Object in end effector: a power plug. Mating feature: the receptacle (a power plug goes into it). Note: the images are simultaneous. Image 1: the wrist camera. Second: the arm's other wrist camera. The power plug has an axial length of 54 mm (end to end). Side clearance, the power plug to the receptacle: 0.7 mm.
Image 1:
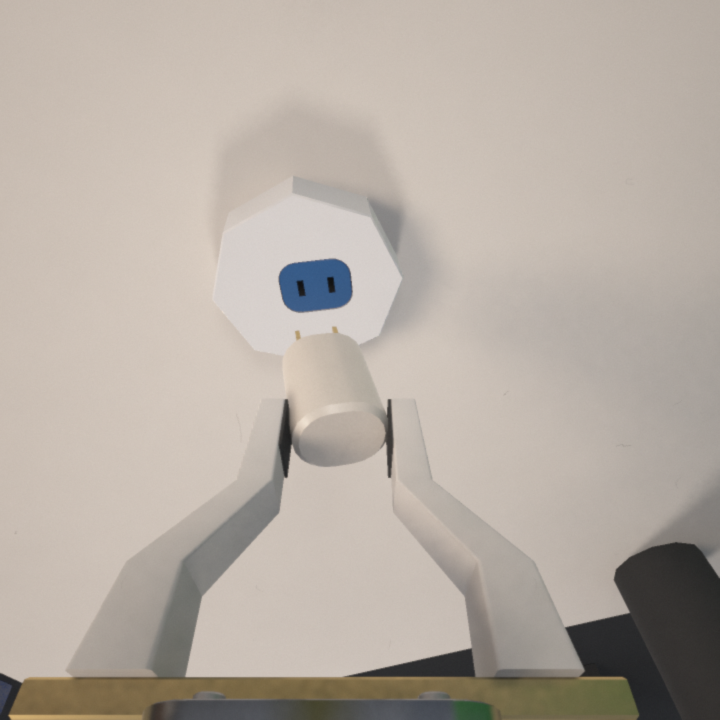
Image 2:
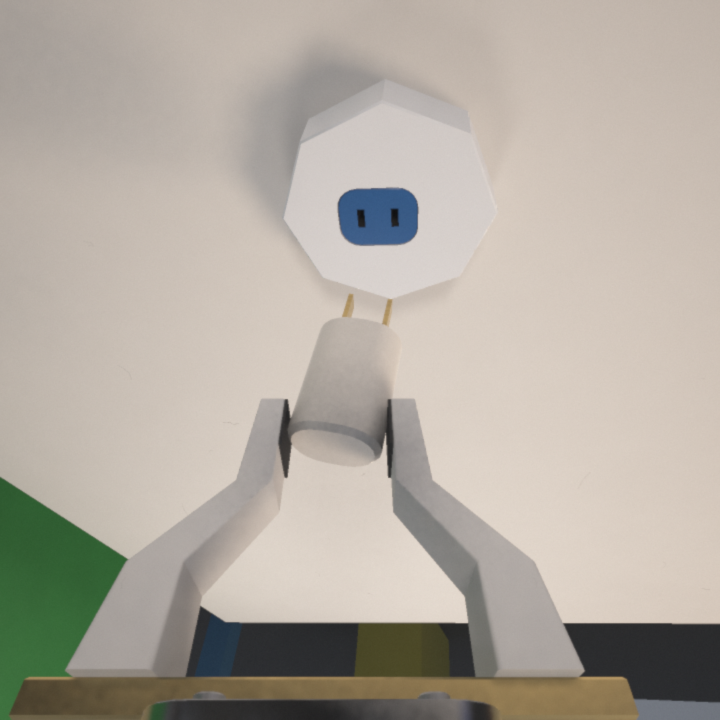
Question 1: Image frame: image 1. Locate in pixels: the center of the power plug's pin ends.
(316, 336)

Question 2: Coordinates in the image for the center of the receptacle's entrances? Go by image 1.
(316, 286)

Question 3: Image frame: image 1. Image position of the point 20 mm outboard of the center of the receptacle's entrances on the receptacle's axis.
(317, 312)

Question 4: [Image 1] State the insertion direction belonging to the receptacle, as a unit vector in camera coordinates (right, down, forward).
[-0.09, -0.62, 0.78]

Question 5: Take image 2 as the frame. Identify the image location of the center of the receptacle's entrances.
(377, 218)

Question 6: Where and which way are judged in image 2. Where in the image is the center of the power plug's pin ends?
(370, 302)

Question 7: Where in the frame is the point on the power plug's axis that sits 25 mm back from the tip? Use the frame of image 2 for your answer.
(355, 362)

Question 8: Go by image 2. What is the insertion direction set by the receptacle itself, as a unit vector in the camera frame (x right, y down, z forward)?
[0.09, -0.73, 0.68]

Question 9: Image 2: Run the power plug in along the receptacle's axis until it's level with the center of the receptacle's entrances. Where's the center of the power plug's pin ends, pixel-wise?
(378, 230)

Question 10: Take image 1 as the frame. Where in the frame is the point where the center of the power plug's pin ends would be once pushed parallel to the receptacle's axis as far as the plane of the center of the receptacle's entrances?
(314, 275)

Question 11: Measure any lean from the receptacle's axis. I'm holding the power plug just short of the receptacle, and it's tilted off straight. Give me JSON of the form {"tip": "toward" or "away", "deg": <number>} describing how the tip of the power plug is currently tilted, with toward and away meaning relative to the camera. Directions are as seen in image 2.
{"tip": "toward", "deg": 6}

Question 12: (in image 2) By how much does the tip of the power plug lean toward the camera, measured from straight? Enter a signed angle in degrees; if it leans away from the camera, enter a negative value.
6°

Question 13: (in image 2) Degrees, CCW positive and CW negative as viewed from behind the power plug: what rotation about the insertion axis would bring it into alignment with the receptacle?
4°

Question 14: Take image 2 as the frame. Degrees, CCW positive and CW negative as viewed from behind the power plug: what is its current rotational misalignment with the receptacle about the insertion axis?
-4°

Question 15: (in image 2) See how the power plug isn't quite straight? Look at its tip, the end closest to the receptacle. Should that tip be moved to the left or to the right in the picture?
Left

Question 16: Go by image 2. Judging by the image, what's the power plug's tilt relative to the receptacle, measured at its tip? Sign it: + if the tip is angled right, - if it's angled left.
6°

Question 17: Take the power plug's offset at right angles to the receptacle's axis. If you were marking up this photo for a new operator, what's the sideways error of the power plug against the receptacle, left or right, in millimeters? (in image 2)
Right, 1 mm

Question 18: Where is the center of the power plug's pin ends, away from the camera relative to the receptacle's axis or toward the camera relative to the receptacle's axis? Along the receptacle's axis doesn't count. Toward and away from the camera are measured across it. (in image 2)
Away

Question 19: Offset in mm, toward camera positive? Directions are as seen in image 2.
-5 mm

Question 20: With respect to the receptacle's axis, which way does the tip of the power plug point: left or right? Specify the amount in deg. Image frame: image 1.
6 degrees left
